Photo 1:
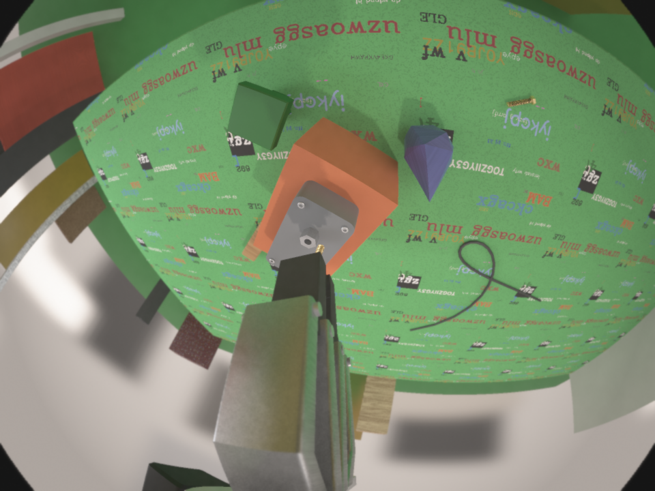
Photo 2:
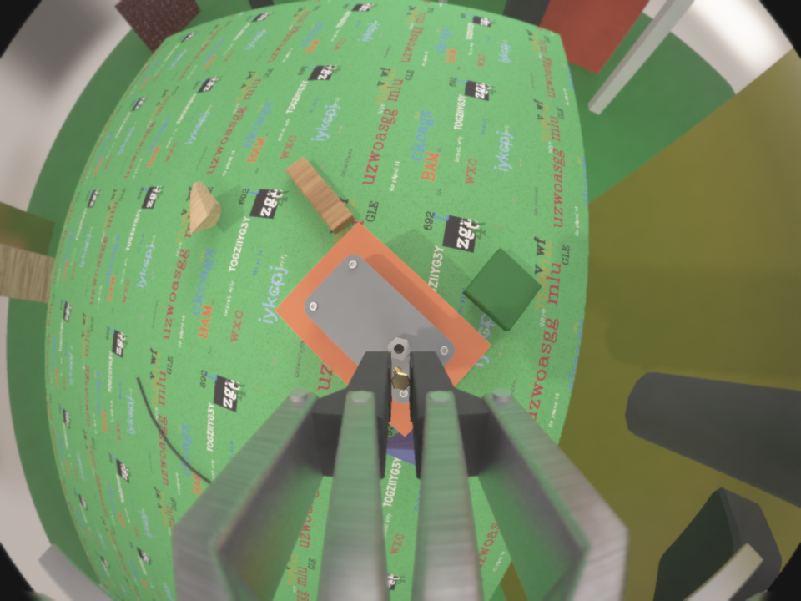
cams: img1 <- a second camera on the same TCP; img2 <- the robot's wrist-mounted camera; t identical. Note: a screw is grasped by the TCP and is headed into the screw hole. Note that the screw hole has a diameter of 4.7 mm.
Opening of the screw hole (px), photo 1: [307, 241]
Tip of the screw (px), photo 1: [321, 246]
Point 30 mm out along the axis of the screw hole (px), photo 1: [290, 281]
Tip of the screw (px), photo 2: [397, 371]
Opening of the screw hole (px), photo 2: [399, 348]
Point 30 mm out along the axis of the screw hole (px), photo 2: [398, 354]
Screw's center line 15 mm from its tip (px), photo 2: [399, 376]
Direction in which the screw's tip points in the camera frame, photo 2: [-0.05, 0.09, 0.99]
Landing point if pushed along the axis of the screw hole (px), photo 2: [397, 369]
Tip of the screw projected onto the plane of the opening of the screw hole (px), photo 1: [323, 241]
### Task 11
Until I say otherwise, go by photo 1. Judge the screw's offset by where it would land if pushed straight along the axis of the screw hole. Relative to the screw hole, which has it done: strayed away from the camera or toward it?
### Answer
toward
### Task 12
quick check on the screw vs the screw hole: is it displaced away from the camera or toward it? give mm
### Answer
toward the camera, 5.0 mm
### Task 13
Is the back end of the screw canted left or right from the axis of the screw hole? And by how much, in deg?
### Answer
Hard to tell from this view: somewhere between 9° left and 25° right. A closer look or another angle would help.
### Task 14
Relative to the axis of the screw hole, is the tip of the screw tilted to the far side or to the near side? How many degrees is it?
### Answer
Hard to tell from this view: probably between 18° to the near side and 16° to the far side. A closer look or another angle would help.
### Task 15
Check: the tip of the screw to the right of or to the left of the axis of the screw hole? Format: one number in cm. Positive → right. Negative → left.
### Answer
0.82
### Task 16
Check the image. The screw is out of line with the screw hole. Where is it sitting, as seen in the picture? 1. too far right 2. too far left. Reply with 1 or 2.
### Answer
1
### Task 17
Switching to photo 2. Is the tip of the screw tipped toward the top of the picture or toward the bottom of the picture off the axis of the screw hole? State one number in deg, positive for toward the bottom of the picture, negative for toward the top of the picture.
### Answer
-1
